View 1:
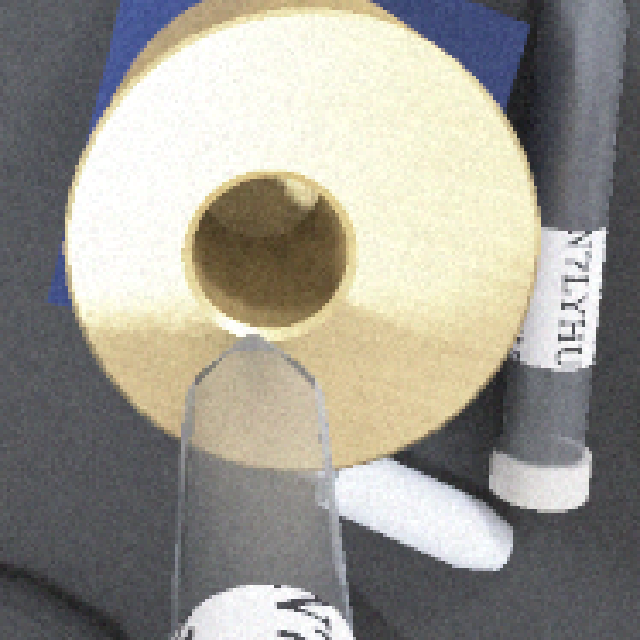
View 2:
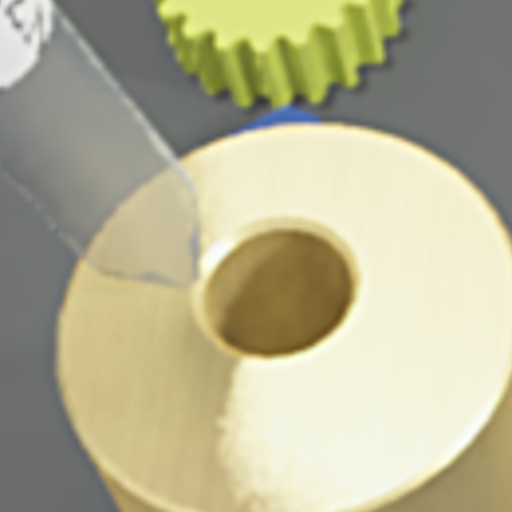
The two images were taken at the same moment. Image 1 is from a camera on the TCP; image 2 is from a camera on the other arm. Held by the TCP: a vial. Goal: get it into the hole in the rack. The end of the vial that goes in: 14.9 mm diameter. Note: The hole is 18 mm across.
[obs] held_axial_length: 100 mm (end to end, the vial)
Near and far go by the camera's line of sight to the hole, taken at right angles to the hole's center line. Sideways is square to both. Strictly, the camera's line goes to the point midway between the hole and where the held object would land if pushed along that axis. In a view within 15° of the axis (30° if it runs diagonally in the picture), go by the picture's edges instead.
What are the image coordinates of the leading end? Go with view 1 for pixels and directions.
(252, 347)
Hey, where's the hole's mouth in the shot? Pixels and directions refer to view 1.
(270, 256)
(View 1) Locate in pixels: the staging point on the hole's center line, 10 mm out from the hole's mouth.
(273, 280)
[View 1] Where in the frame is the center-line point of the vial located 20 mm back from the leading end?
(255, 448)
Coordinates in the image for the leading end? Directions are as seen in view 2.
(186, 276)
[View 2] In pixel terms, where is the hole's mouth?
(276, 287)
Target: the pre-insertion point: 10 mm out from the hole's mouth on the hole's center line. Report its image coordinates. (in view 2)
(259, 240)
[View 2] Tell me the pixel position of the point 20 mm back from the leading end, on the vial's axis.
(111, 188)
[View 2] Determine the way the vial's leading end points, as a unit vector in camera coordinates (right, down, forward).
[0.27, 0.45, 0.85]
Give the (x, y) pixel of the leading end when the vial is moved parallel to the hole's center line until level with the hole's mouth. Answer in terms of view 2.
(193, 292)
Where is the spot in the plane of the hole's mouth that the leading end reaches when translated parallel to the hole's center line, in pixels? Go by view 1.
(252, 337)
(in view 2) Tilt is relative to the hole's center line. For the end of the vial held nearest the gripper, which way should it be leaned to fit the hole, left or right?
right
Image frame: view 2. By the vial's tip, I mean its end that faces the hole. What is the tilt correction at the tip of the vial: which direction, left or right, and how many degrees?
Left, 11°
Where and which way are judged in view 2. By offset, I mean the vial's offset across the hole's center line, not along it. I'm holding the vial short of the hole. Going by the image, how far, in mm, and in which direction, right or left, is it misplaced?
9 mm, left
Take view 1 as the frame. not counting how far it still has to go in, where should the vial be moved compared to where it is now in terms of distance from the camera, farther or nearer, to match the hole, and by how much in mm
nearer, 9 mm
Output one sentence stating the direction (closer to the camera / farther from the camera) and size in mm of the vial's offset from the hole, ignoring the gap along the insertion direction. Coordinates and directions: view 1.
The vial is 9 mm farther from the camera.
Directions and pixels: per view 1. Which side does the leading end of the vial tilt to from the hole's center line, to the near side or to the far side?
near side
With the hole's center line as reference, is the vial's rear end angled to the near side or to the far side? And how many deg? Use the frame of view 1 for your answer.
11° to the far side
